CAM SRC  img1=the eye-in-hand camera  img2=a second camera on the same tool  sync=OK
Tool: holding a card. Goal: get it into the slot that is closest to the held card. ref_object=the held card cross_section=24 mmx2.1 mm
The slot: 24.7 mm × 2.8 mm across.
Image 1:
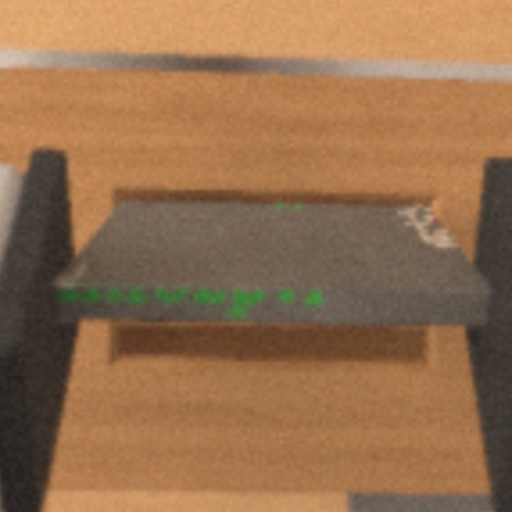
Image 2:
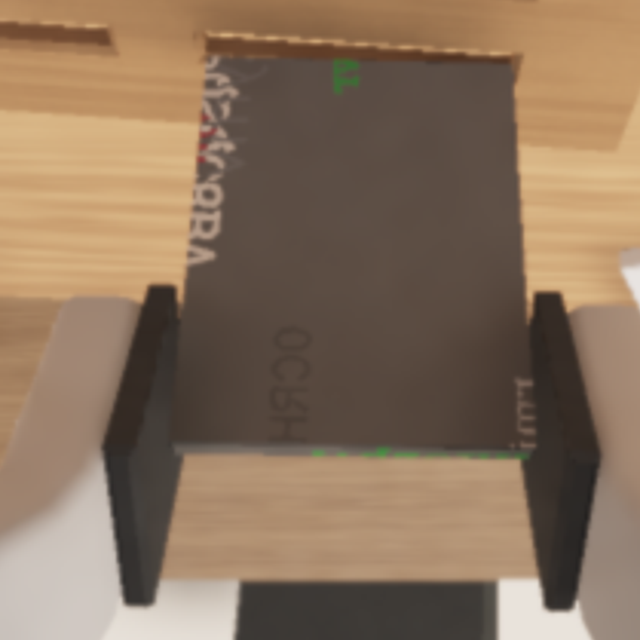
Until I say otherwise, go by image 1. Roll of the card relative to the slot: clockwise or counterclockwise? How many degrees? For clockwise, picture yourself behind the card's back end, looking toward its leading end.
Counterclockwise, 1°
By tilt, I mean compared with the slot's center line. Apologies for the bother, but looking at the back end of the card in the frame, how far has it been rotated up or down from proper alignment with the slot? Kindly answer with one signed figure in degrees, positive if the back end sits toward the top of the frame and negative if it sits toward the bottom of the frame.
-2°
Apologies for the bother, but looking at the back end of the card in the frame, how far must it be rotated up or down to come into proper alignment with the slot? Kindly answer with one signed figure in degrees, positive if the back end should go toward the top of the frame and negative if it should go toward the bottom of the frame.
+2°
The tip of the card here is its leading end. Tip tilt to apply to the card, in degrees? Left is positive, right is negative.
+3°
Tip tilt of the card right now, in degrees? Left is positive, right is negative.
-3°
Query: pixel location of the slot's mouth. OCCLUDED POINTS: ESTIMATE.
(278, 216)
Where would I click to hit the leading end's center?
(275, 216)
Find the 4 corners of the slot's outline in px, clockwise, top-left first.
(120, 195), (433, 202), (432, 237), (119, 230)
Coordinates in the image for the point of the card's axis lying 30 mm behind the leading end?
(273, 297)
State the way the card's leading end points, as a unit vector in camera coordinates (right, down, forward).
[-0.02, -0.08, 1.00]
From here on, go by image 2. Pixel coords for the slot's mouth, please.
(357, 58)
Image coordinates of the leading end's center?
(360, 66)
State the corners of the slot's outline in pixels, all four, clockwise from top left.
(200, 37), (515, 58), (510, 79), (204, 58)
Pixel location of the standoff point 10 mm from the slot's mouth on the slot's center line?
(349, 165)
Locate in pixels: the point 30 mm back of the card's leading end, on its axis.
(353, 423)
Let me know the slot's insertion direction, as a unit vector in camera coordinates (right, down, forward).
[0.05, -0.89, 0.45]
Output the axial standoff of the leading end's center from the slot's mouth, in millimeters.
0.7 mm
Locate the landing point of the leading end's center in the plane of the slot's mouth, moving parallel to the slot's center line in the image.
(360, 59)
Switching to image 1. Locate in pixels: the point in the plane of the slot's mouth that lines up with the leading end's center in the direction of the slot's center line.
(274, 215)
